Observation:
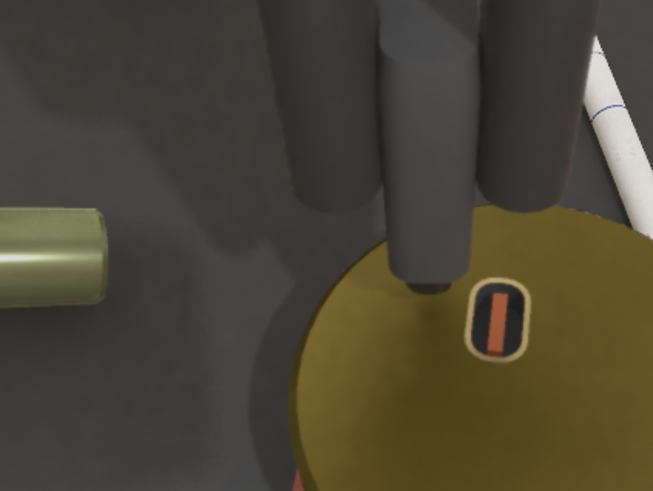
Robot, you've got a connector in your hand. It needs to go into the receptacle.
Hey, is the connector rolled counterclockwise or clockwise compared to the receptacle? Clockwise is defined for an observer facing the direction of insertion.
Counterclockwise
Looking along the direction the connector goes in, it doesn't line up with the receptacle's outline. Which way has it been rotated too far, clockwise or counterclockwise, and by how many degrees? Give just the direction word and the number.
counterclockwise 7.4
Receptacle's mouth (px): [498, 318]
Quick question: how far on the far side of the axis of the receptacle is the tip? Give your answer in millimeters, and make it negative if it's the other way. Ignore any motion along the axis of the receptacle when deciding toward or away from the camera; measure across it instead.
+4.6
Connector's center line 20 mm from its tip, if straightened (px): [429, 169]
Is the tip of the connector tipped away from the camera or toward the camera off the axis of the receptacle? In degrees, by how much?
0.0 deg
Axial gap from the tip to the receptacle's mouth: 8.1 mm
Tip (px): [429, 259]
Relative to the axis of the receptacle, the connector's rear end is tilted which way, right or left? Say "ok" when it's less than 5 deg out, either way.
ok
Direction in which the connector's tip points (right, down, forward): [0.00, 0.59, 0.81]
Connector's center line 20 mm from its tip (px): [429, 169]
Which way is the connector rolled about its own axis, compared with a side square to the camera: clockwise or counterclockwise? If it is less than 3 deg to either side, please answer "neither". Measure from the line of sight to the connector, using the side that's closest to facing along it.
neither
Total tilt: 0.0 deg
